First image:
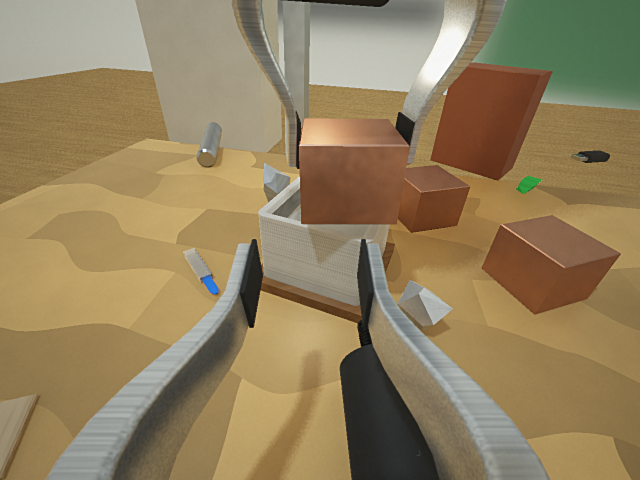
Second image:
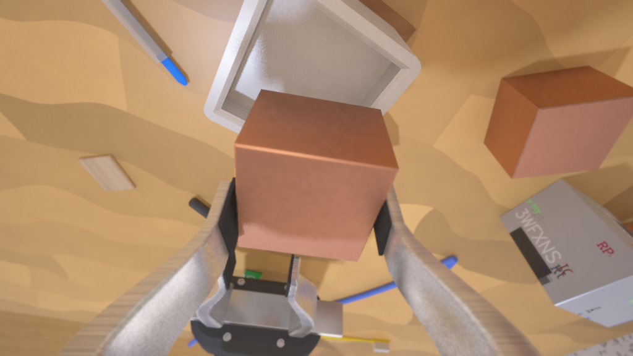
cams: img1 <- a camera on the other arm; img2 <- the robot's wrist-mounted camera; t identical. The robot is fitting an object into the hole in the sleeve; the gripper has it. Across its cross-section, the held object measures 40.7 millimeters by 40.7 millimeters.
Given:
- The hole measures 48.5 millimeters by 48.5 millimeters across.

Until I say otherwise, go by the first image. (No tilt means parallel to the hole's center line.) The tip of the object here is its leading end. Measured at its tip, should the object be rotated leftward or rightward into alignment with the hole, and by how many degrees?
Leftward, 2°

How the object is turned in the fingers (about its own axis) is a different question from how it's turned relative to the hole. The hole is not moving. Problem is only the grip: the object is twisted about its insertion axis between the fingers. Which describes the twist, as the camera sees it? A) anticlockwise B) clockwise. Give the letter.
B

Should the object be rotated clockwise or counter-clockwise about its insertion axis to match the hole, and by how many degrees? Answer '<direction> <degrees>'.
clockwise 23

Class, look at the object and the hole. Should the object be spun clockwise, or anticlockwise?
clockwise

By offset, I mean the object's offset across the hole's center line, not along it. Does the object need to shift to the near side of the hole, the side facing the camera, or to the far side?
far

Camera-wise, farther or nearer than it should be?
Nearer

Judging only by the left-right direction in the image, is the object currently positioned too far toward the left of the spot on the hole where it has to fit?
No

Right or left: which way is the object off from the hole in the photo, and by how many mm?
Right, 7 mm
